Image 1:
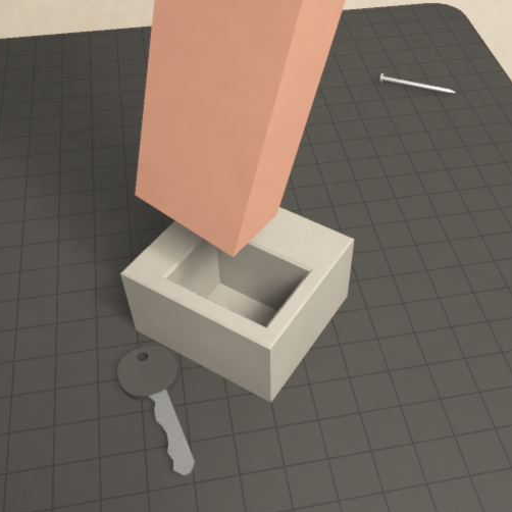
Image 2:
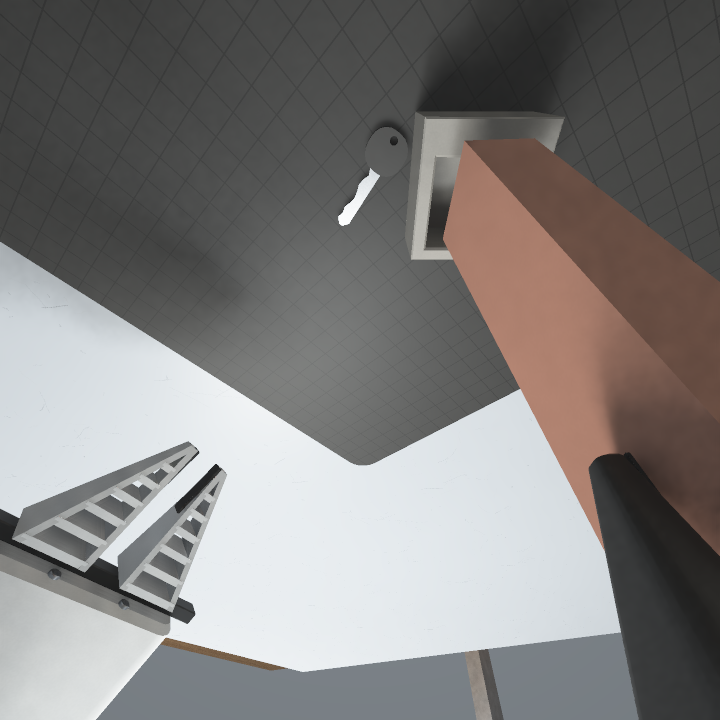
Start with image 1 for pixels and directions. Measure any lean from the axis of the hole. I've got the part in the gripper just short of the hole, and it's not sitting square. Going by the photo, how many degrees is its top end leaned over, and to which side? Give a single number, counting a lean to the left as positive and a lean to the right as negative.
-13°
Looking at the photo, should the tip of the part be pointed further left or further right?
It should be pointed further right.
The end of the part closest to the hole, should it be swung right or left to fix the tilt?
It should be swung right.
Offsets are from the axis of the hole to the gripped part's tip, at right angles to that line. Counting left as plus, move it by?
-8.0 mm
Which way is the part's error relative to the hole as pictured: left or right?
Left
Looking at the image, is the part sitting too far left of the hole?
Yes
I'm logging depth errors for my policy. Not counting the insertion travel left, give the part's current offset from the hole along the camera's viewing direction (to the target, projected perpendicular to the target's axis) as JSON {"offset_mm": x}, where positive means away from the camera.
{"offset_mm": 8.1}
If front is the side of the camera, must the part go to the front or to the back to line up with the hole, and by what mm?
To the front, 8.1 mm.
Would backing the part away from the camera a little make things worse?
Yes
